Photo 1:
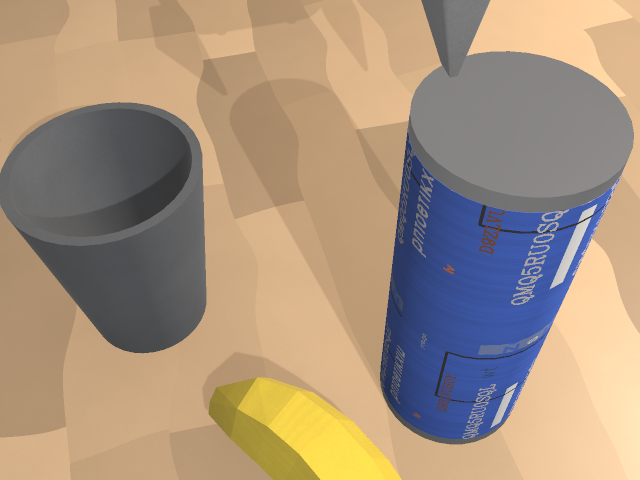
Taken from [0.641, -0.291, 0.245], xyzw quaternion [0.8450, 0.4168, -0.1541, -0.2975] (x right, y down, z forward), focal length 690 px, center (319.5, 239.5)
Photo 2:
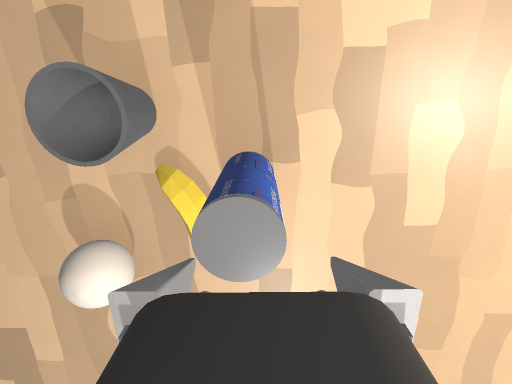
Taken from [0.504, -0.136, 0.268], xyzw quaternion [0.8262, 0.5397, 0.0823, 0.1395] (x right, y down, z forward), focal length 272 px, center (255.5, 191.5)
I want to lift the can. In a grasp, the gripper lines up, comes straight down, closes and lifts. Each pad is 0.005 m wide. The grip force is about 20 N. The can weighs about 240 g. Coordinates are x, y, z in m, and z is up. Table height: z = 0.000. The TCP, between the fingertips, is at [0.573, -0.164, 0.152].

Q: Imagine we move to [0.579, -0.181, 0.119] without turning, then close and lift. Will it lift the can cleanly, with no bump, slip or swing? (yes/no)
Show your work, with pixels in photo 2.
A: Open fingertips: [188, 248] and [295, 246]
Their height above the table: 0.119 m
Way in: clear.
The fingers overlap it by 0.015 m from their tips.
Width at the pads: 0.051 m
Once gripped, the pads press on it about 10° from head-on.
Weight: about 240 g
Center of mass: [245, 199], 0.012 m horizontally from the middle of where it's gripped
The pads can hold that.
Answer: yes
